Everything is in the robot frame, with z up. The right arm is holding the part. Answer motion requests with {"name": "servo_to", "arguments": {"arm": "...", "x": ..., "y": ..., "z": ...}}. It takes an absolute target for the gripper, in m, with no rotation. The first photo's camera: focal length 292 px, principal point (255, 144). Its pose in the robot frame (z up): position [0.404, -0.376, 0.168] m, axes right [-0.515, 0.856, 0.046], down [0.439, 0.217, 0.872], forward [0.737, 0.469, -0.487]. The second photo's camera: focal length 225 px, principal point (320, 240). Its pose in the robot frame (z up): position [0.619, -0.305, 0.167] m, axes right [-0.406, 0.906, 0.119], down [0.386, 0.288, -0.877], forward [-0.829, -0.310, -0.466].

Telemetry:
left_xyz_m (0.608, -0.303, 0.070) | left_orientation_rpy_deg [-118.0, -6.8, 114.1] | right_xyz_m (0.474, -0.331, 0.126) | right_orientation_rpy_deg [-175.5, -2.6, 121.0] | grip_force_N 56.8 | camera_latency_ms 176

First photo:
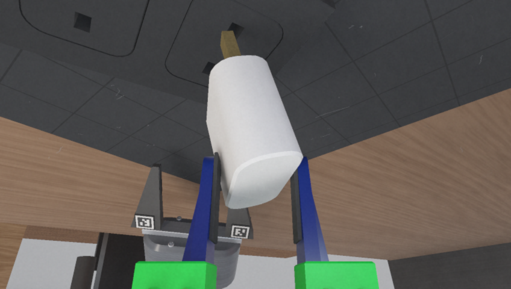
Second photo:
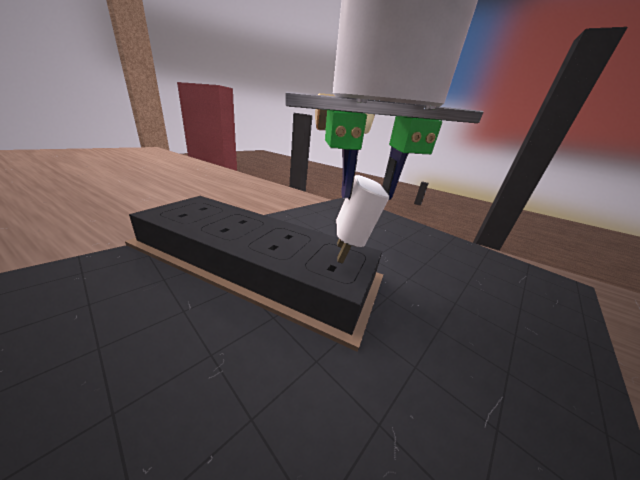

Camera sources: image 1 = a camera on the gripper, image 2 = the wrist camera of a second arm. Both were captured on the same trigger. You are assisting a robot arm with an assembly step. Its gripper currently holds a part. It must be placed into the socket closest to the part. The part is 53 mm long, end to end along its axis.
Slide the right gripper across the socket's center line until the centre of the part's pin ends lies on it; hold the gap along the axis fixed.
{"name": "servo_to", "arguments": {"arm": "right", "x": 0.476, "y": -0.331, "z": 0.126}}
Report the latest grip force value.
56.8 N
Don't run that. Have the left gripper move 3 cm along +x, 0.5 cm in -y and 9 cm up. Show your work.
Now at (0.608, -0.303, 0.070)
Move by (0.030, -0.005, 0.090)
x: 0.608 + 0.030 = 0.638
y: -0.303 - 0.005 = -0.308
z: 0.070 + 0.090 = 0.160
So: {"name": "servo_to", "arguments": {"arm": "left", "x": 0.638, "y": -0.308, "z": 0.160}}
